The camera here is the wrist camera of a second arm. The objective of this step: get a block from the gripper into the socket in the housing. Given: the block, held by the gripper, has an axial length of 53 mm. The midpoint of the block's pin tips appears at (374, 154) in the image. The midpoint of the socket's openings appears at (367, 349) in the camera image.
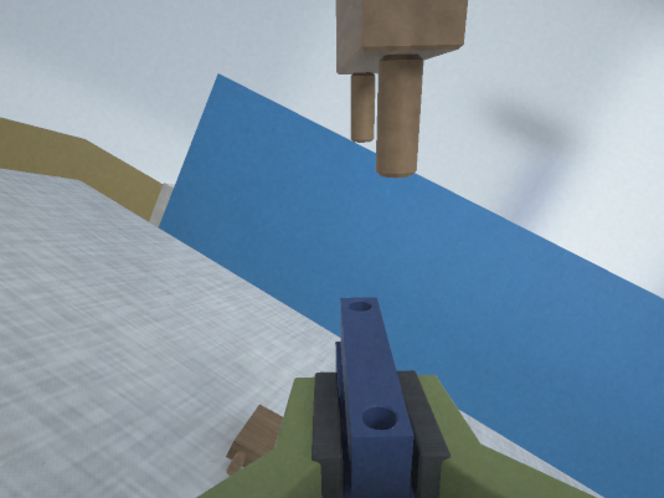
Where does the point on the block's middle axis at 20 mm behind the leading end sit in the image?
(377, 17)

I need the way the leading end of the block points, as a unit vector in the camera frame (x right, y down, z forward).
[0.02, 0.91, 0.42]

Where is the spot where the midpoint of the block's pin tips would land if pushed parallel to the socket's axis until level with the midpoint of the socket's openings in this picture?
(369, 357)

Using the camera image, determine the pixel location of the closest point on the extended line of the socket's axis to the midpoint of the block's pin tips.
(372, 151)

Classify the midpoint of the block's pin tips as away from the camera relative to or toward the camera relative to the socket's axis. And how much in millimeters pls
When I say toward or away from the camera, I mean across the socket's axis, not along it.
toward, 3.2 mm

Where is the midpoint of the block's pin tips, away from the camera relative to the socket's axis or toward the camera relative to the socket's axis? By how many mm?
toward, 3.2 mm

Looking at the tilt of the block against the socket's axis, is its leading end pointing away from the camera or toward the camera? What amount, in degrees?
0 deg

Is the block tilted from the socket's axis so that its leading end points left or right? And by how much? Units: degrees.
0 deg

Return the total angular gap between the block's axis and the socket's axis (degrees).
0 deg
